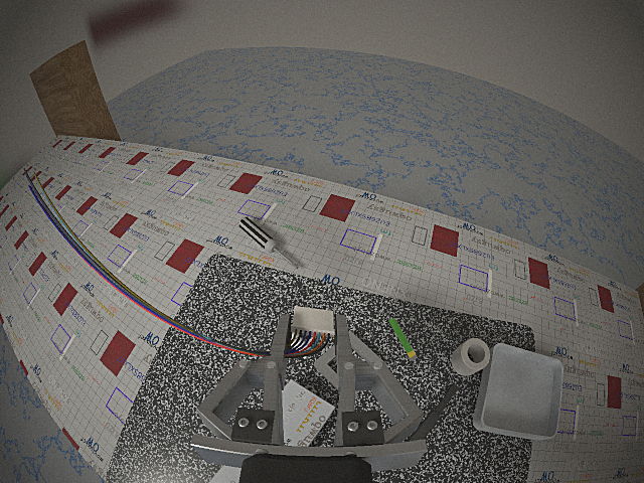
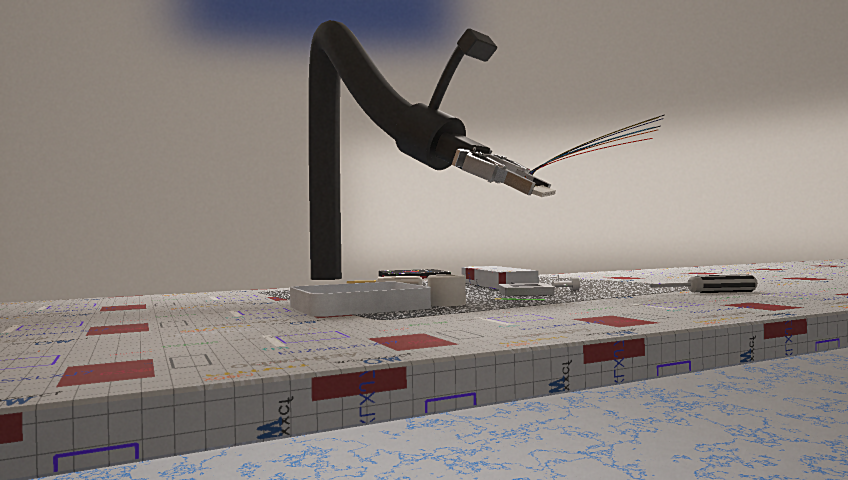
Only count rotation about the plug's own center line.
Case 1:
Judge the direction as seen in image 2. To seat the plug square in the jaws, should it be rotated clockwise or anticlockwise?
clockwise
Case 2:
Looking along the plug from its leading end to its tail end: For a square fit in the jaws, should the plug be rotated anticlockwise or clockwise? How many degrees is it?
clockwise, 9°
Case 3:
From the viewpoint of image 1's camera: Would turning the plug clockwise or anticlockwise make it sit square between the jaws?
anticlockwise
